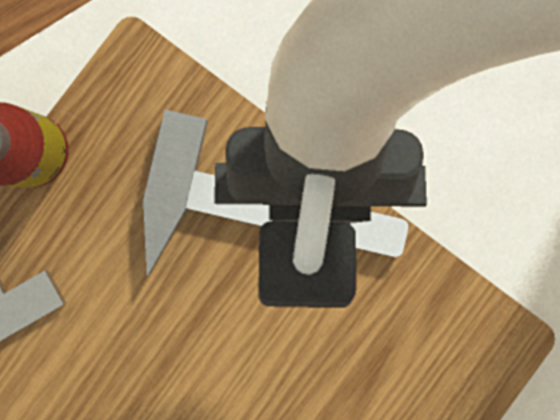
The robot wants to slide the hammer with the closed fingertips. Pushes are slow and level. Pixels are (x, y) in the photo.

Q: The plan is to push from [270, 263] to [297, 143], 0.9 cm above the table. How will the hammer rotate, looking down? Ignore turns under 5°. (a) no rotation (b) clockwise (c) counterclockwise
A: c
